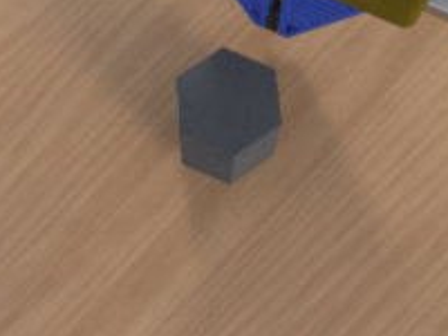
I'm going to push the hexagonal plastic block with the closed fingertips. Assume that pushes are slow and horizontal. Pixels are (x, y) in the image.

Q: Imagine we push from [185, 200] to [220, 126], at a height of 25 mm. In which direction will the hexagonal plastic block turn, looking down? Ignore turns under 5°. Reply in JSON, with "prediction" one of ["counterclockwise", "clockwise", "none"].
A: {"prediction": "none"}
